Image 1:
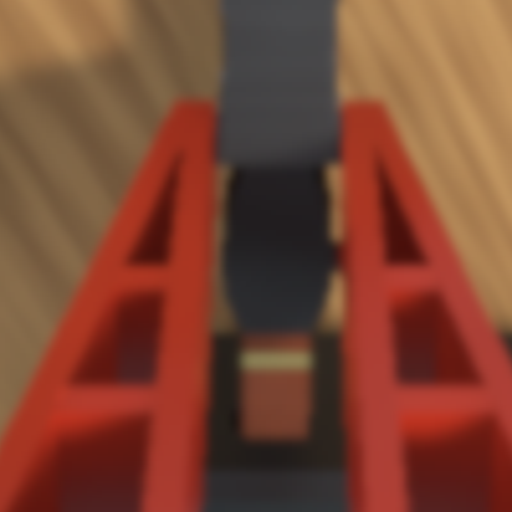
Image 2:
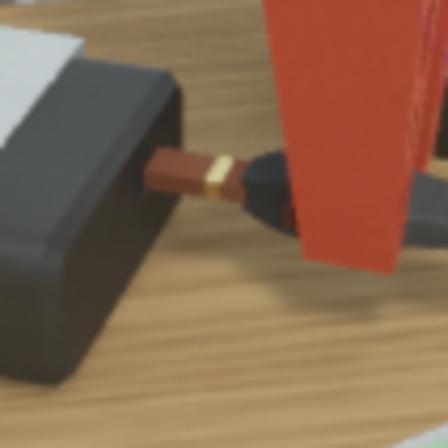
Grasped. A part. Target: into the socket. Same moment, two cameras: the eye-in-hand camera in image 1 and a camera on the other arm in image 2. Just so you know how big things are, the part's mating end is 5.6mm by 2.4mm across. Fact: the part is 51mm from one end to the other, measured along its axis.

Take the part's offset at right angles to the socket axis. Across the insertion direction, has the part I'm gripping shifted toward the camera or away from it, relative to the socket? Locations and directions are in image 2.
It has shifted toward the camera.

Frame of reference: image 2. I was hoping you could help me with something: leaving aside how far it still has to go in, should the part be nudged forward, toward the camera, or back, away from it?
back

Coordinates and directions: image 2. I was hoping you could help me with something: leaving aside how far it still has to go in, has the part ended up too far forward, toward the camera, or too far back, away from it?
forward

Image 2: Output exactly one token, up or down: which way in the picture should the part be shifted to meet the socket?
down

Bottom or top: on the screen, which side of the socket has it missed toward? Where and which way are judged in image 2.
top
